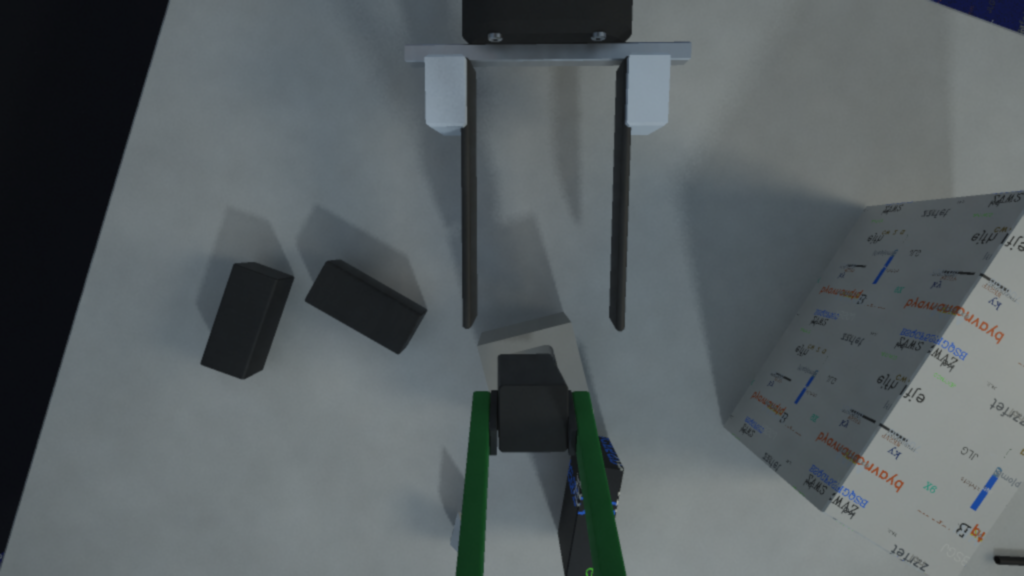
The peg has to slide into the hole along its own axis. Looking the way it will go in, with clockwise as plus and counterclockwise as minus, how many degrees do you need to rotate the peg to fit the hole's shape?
-14°
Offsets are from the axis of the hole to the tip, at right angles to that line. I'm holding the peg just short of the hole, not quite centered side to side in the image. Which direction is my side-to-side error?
Leftward.
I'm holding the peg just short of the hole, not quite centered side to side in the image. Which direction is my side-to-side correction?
Rightward.
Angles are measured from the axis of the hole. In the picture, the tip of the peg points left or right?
left
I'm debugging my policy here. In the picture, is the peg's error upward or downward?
Upward
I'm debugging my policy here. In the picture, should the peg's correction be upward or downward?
Downward
